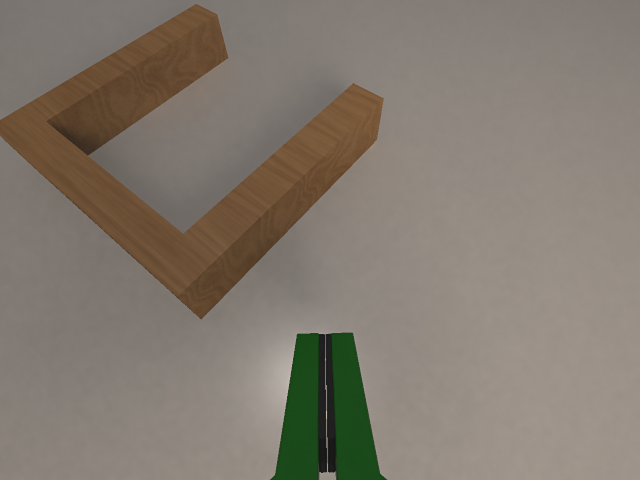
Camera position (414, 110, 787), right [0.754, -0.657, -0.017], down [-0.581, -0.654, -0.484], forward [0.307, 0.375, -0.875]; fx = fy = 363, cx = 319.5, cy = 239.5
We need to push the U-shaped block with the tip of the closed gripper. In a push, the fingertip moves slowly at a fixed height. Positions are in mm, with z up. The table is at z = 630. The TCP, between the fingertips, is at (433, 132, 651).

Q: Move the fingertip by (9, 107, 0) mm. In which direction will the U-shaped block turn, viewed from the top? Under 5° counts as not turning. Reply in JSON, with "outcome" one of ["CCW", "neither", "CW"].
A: {"outcome": "neither"}

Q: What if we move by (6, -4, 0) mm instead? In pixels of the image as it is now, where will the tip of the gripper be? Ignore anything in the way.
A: (344, 345)

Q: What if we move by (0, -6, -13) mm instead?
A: (334, 366)
